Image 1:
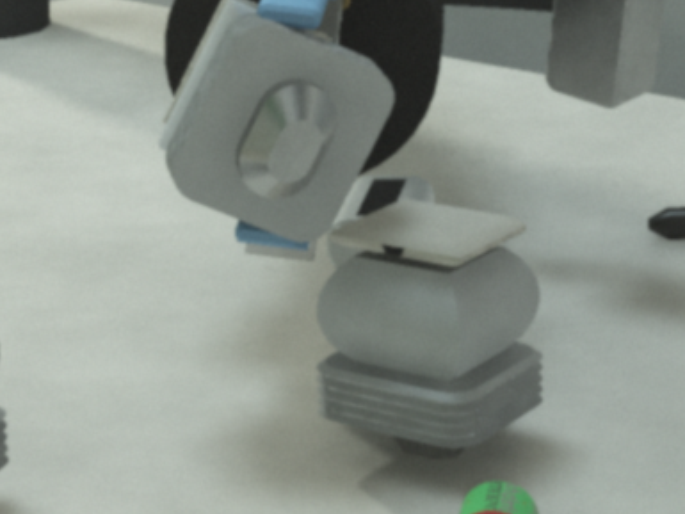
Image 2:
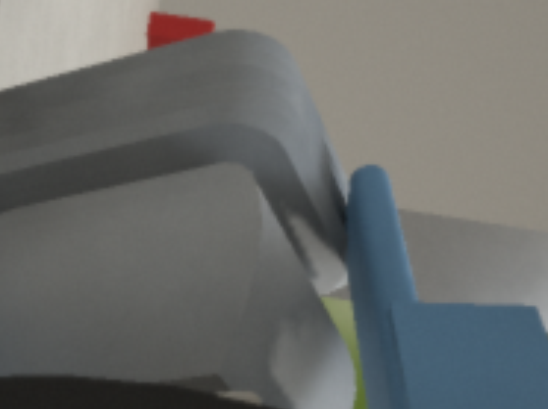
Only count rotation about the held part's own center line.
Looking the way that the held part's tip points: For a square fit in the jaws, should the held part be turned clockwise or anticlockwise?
clockwise

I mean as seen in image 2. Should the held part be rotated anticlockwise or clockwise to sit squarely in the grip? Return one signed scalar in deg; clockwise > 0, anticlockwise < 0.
+20.9

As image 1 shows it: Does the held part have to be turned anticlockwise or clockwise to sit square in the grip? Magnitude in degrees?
anticlockwise, 20.9 deg
